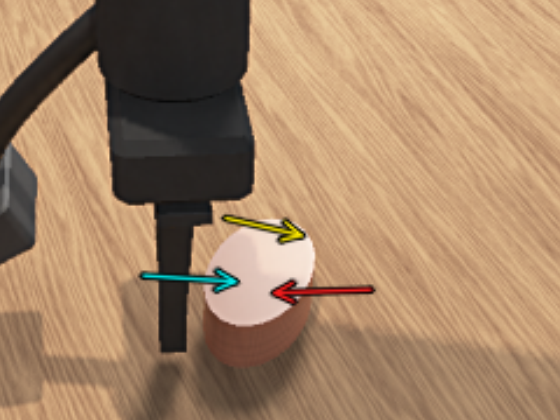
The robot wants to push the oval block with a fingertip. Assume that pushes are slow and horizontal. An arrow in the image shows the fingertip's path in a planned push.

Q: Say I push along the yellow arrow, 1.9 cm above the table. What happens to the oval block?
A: It slides, and turns clockwise by about 20° (seen from above).
